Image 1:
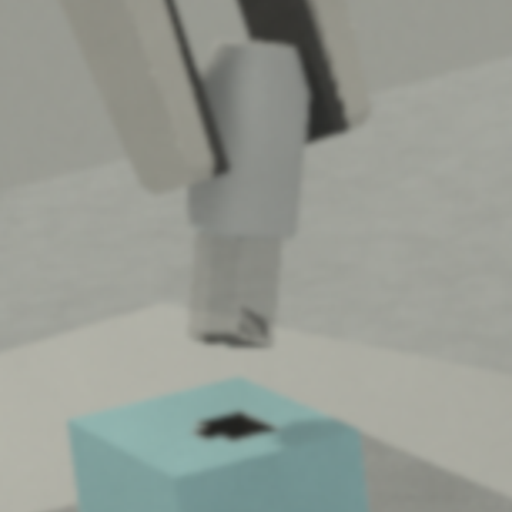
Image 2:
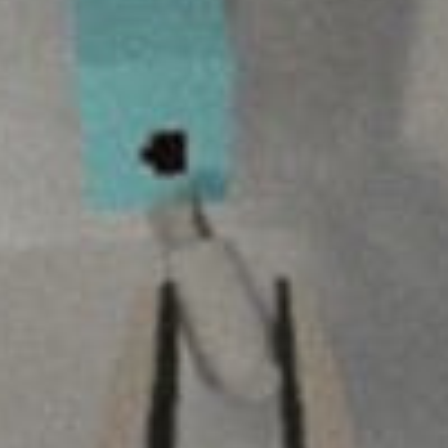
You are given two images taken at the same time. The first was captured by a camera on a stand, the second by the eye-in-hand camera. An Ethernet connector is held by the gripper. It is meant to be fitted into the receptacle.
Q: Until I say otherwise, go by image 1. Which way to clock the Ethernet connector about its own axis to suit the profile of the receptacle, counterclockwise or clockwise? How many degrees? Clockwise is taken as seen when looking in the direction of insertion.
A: clockwise, 3 degrees
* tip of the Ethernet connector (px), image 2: [174, 208]
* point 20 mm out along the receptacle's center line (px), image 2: [178, 230]
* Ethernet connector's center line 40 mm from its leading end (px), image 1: [255, 47]
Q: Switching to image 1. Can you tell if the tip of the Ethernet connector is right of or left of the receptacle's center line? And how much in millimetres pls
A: right, 0.7 mm
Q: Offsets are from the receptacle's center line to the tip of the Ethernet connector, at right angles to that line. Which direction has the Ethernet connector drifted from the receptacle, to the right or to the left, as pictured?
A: It has drifted to the right.
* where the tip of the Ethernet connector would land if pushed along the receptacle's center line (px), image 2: [169, 161]
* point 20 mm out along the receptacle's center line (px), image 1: [219, 286]
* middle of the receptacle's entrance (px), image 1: [236, 426]
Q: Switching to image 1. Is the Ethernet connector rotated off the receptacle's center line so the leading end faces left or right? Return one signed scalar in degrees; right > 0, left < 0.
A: -12
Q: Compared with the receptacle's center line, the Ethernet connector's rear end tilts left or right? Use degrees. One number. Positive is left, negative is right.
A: -12
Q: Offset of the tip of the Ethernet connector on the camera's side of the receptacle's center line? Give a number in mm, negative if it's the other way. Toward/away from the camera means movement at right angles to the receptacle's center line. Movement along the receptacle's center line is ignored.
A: +1.9
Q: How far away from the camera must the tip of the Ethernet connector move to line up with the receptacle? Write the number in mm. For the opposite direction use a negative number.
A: +1.9
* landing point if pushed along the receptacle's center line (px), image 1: [242, 429]
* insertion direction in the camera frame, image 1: [0.12, 0.97, 0.21]
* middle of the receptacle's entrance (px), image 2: [169, 153]
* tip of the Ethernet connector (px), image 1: [231, 340]
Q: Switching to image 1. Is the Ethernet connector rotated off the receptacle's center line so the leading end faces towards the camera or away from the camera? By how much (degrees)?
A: towards, 5 degrees
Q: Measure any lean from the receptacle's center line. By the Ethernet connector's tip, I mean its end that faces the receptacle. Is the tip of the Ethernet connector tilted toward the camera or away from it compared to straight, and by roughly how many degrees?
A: Toward the camera, 5°
